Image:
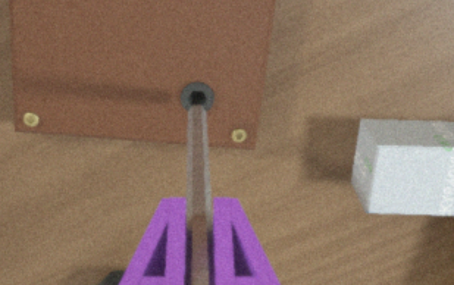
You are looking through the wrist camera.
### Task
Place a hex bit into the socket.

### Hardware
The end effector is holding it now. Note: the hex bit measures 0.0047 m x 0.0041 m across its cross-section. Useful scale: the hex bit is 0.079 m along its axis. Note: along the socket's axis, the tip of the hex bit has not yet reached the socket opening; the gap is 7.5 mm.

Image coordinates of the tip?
(197, 112)

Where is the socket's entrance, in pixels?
(197, 98)

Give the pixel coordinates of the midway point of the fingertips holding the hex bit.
(199, 221)

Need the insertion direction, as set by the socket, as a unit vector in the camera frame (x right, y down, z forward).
[0.00, -0.39, 0.92]

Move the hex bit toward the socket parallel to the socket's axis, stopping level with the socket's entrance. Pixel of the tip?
(197, 100)

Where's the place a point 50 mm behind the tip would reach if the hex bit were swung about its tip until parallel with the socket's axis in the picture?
(195, 227)

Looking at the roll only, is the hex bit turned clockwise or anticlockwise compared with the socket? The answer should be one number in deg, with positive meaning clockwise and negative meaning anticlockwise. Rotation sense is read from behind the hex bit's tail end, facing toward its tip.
-5

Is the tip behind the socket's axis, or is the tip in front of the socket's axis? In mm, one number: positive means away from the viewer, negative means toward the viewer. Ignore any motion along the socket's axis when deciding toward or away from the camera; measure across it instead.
0.5

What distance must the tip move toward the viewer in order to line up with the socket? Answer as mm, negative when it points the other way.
0.5

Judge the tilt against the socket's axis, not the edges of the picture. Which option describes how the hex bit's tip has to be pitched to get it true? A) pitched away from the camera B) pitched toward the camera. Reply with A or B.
B

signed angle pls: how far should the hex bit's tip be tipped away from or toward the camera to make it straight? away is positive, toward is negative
-3°
